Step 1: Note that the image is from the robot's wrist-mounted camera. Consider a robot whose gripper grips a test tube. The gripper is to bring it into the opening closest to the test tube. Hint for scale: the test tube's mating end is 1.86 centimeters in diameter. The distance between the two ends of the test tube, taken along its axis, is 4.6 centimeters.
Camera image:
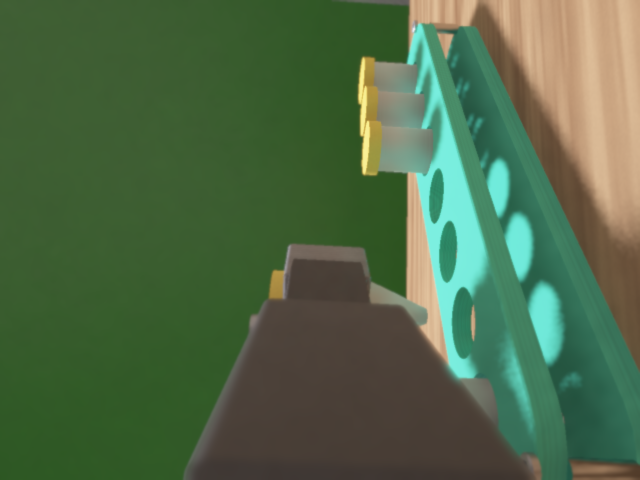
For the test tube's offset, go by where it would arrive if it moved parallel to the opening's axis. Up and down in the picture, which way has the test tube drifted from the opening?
Up
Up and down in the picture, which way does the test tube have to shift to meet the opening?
Down
